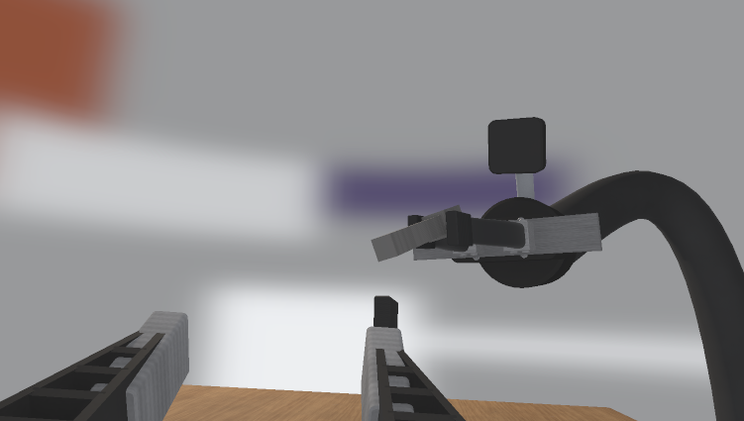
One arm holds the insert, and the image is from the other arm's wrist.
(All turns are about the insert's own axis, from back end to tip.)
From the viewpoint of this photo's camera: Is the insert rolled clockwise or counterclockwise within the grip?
counterclockwise

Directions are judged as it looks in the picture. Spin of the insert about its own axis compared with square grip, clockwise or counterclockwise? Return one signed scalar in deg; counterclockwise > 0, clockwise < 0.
11.9

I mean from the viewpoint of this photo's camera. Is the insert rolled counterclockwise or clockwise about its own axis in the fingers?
counterclockwise

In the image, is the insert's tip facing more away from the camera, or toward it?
toward
